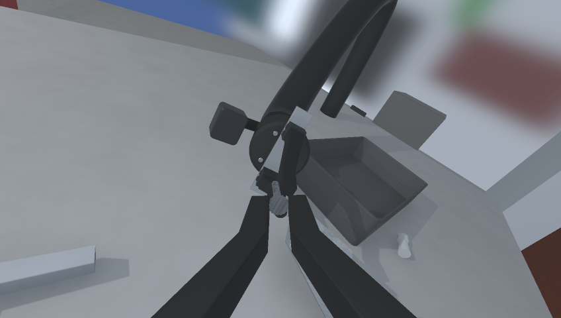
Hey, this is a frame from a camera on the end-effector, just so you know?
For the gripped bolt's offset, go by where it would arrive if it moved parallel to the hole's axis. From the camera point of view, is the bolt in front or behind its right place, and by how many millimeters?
In front, 20.4 mm

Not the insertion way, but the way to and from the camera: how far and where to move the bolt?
20.4 mm farther from the camera

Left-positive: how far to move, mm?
-3.0 mm

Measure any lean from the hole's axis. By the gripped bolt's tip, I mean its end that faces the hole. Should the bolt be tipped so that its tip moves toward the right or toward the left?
Its tip should move toward the right.
